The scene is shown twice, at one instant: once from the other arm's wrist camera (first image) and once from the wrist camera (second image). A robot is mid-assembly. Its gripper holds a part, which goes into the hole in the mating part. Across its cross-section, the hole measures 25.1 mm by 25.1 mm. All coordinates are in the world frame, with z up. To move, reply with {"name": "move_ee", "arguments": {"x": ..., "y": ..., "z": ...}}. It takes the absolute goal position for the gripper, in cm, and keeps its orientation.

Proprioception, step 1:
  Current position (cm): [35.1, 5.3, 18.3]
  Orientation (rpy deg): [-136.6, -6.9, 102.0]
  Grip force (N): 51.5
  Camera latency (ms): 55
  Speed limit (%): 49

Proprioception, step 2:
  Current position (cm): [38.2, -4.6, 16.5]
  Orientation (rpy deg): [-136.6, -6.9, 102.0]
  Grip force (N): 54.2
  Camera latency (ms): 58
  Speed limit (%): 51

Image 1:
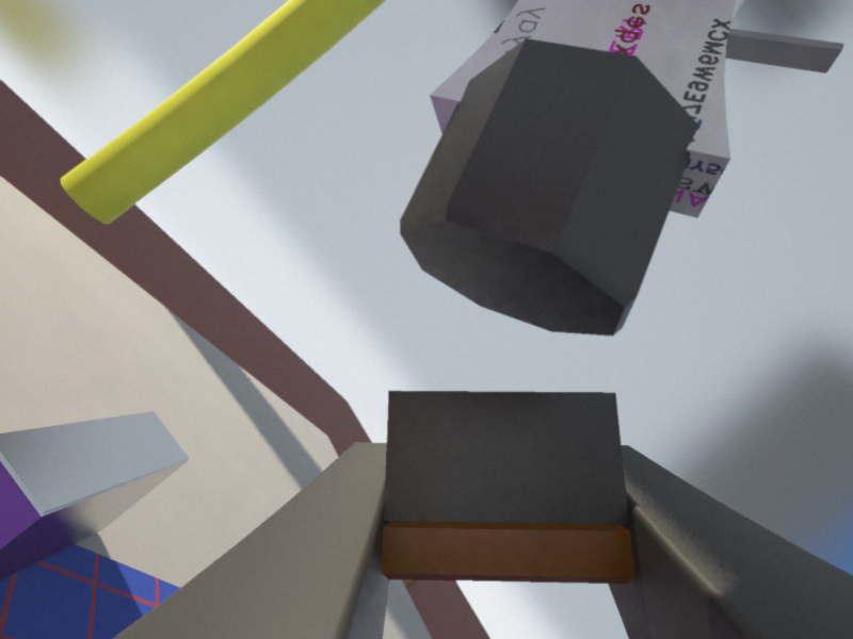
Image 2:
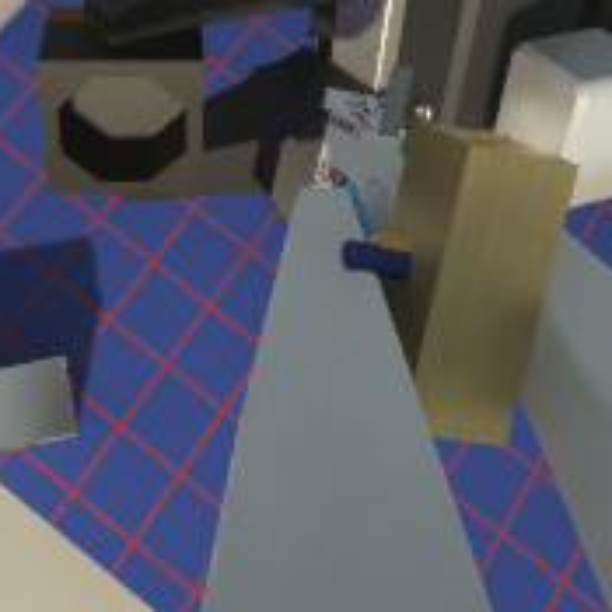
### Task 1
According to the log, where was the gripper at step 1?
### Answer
[35.1, 5.3, 18.3]
